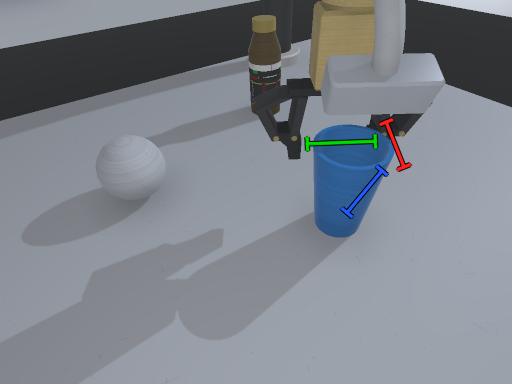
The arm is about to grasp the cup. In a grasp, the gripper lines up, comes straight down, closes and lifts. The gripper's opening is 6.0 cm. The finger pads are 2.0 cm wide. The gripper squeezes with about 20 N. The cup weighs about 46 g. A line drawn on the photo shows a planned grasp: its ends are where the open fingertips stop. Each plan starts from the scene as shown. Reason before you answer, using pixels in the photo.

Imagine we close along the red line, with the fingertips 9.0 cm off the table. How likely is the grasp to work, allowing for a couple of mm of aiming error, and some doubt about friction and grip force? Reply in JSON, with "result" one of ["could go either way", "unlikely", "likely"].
Open fingertips: [403, 167] and [386, 122]
Way in: clear.
Between the pads: nothing. They close 0.3 cm short of it.
Answer: {"result": "unlikely"}

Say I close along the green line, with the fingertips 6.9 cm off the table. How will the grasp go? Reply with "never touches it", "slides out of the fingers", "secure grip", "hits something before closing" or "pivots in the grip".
Open fingertips: [307, 143] and [375, 141]
Way in: clear.
The fingers overlap it by 1.8 cm from their tips.
They meet a corner or a slope.
That's too steep for friction to hold.
Answer: slides out of the fingers
